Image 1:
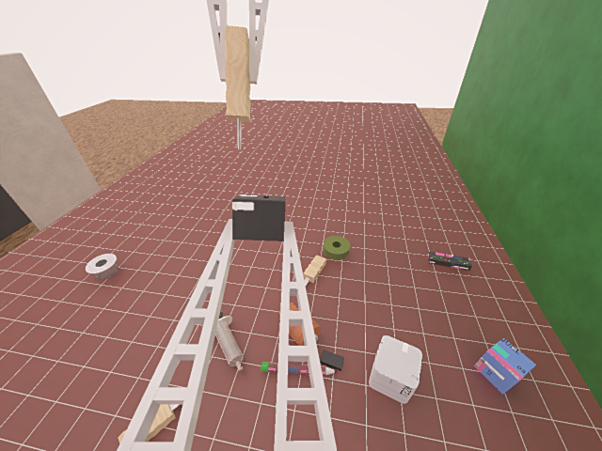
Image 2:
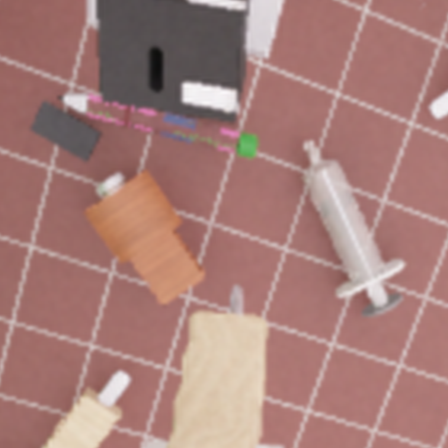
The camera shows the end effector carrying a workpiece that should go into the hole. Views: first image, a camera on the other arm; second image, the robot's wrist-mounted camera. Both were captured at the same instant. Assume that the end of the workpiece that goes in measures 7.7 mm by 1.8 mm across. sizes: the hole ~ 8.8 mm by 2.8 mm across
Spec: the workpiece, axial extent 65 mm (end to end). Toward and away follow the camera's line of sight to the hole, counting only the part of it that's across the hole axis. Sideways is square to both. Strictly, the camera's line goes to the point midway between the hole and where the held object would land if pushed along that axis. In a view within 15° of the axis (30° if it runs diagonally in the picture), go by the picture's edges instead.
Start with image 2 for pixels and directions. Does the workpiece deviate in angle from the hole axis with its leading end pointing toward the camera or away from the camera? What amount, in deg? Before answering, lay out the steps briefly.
Leading end at (237, 296)
30 mm back along its center line: (222, 404)
If it were straight, that would be at (219, 402)
The difference has a component of 1.0 px away from the camera
At about 4.22 px/mm, that's 1.0 / 4.22 = 0.2 mm
Its tail end leans asin(0.2 / 30) = 0° that way
=> 0°

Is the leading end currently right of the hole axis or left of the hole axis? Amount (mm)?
25.3 mm right

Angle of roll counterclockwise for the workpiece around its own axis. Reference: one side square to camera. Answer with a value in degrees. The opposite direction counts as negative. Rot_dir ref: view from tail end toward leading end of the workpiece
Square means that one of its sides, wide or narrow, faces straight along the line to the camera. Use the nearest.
6

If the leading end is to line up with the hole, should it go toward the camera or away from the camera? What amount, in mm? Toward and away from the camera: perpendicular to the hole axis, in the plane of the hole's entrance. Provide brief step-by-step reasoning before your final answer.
Image 2: leading end at (237, 296), hole at (156, 70)
Image 1: leading end at (239, 149), hole at (266, 197)
Let g be the gap along the axis, d the offset away from image 2's camera, and s the offset to the right in image 2
s ≈ 25.3 mm
In image 2 it looks 30.9 mm out along the axis: 0.44 g + 0.89 d - 0.14 s = 30.9
In image 1 it looks 29.5 mm out along the axis: 0.99 g + 0.11 d + 0.03 s = 29.5
Solving: g = 26.2 mm, d = 25.8 mm
=> 25.8 mm toward
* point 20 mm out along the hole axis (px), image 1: (267, 159)
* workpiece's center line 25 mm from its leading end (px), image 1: (238, 107)
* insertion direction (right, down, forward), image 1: [-0.05, 0.98, 0.20]
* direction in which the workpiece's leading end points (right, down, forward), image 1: [-0.03, 0.98, 0.19]
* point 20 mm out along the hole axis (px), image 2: (136, 119)
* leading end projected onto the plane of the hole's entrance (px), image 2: (250, 223)
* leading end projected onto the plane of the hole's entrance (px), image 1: (239, 190)
